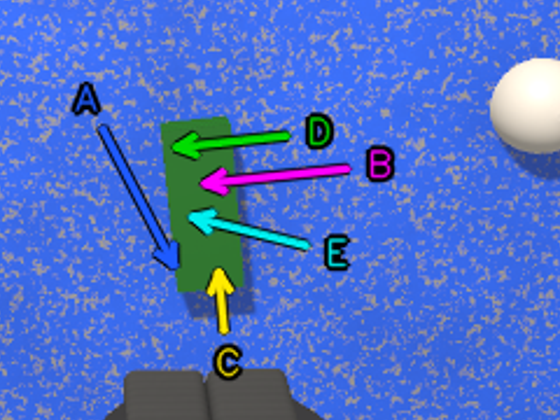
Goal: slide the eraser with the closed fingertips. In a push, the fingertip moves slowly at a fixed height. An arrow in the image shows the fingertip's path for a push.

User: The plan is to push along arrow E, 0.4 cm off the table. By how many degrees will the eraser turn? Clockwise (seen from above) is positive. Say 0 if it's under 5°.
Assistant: 40
